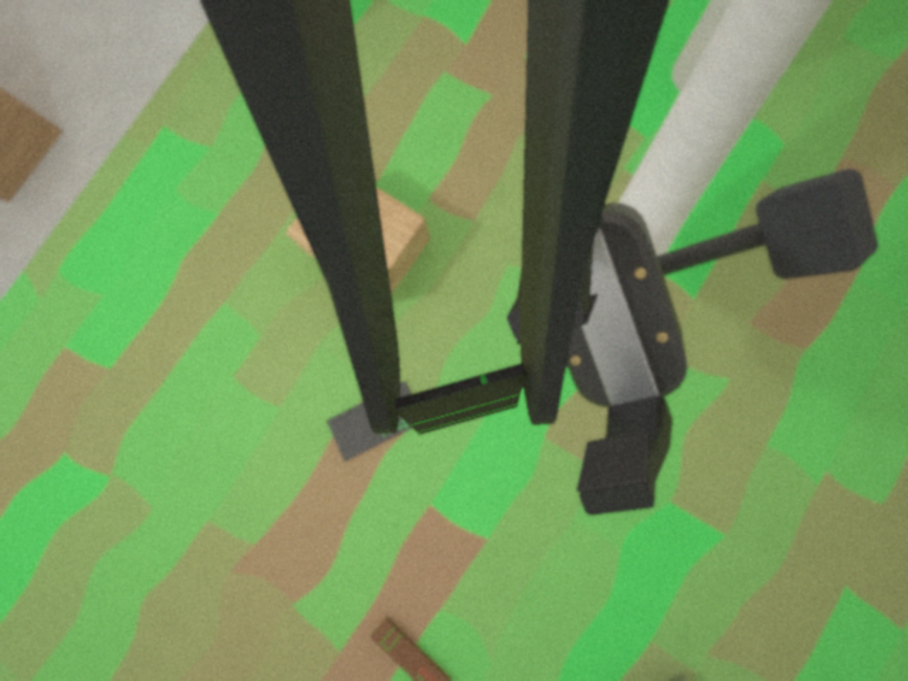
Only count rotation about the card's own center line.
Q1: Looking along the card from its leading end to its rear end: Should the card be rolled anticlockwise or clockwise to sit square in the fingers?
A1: anticlockwise

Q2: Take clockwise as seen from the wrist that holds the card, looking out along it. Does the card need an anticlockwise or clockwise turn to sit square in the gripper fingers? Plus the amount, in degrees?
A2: 12° clockwise

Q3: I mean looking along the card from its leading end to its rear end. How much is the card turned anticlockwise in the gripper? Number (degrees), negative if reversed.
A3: -12

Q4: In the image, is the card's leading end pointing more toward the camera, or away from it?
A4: away
